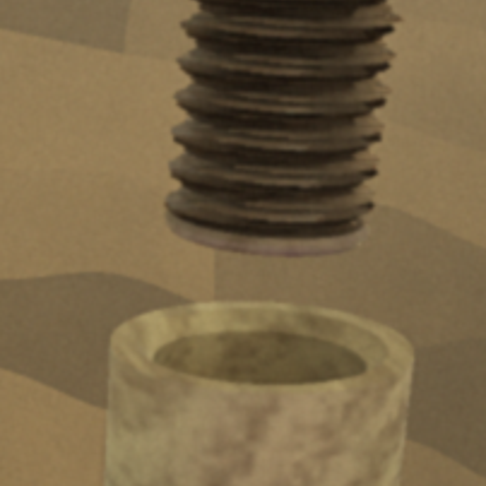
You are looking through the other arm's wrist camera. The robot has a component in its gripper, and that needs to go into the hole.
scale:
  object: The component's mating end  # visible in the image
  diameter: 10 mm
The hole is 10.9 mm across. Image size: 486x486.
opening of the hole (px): [260, 344]
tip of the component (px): [265, 232]
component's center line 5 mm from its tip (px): [277, 124]
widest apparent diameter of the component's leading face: 204 px
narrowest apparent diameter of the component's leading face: 48 px
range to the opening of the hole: 10.2 cm
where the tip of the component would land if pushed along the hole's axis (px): [254, 374]
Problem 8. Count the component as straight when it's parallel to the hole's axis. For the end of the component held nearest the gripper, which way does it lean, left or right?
right
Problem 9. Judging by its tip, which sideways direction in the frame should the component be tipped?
Right
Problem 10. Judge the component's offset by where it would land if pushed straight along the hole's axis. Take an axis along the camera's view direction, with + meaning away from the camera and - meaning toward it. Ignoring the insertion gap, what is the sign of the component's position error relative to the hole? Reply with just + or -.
-
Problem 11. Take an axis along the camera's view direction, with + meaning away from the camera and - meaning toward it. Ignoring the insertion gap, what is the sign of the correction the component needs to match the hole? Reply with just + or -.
+
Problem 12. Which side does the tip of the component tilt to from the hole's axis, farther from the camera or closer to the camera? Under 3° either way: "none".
none
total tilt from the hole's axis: 3°
